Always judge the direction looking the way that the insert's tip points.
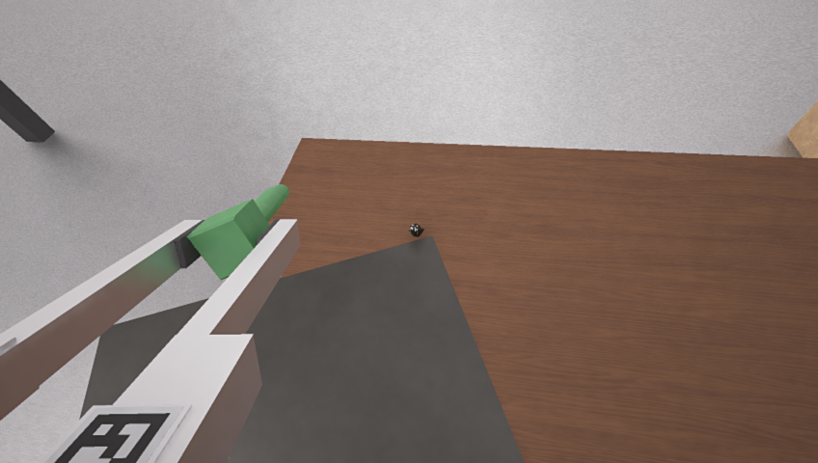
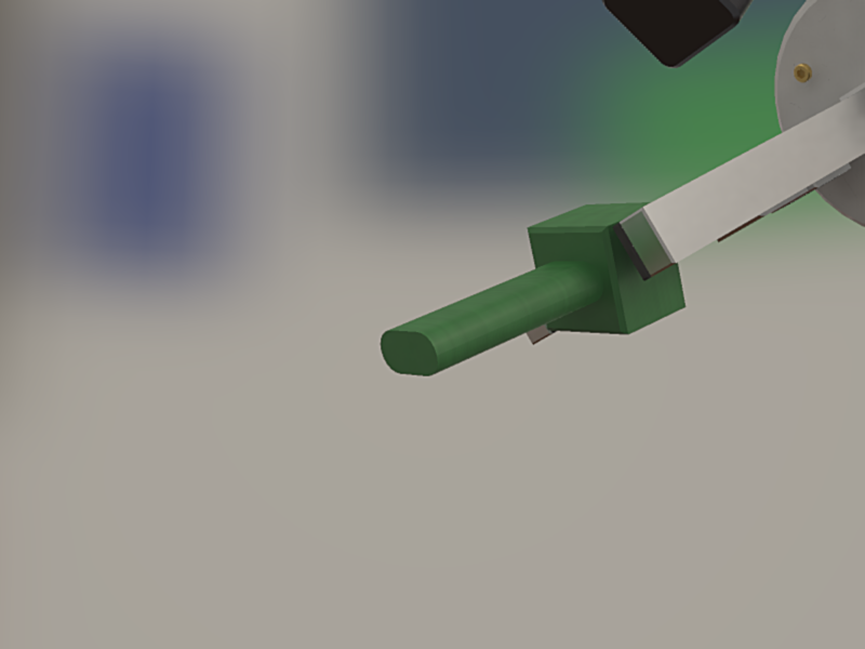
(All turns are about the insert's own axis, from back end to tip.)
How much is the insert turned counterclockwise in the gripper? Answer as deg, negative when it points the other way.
23
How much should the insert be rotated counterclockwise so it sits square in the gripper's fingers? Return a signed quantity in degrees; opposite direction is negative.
-23
